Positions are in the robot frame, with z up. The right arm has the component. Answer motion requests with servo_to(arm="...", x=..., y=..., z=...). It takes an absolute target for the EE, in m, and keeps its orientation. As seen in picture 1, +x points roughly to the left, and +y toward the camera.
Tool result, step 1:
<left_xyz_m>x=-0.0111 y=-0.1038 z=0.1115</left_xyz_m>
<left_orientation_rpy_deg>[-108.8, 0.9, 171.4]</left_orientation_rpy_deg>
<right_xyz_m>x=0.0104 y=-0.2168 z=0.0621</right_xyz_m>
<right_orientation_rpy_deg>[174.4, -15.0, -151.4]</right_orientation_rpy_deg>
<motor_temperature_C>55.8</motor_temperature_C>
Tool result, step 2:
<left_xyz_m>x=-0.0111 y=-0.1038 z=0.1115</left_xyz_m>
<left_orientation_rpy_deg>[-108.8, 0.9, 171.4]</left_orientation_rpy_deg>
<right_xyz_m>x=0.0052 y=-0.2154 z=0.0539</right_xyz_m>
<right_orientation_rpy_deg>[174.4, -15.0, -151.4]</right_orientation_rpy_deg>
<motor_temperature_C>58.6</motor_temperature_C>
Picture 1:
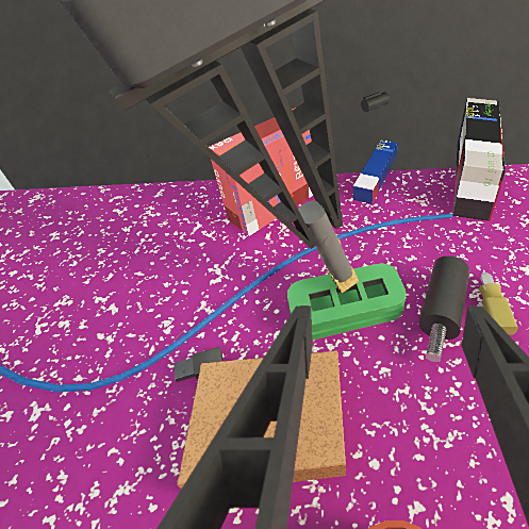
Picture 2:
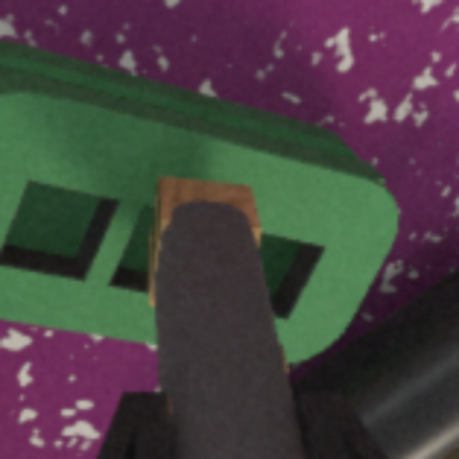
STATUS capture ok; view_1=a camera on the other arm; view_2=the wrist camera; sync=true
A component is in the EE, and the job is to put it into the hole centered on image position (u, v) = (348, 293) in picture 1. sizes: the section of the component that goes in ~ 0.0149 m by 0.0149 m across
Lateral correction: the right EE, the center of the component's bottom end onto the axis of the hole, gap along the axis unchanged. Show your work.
Now at x=0.0052 y=-0.2154 z=0.0539
Move by x=-0.0009 y=0.0094 z=0.0000
x: 0.0052 - 0.0009 = 0.0043
y: -0.2154 + 0.0094 = -0.2060
z: 0.0539 + 0.0000 = 0.0539
Answer: servo_to(arm="right", x=0.0043, y=-0.2060, z=0.0539)

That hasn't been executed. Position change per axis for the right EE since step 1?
x=-0.0052 y=0.0014 z=-0.0082

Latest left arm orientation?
[-108.8, 0.9, 171.4]

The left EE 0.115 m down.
servo_to(arm="left", x=-0.0111, y=-0.1038, z=-0.0035)
